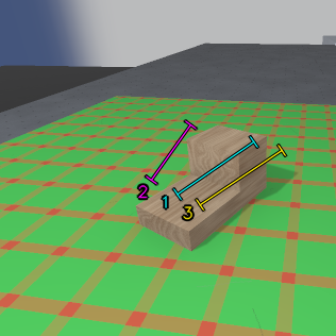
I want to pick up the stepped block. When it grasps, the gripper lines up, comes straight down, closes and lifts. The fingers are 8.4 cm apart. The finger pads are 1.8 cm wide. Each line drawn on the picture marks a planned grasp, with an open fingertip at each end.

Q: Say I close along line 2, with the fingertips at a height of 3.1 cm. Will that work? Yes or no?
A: No
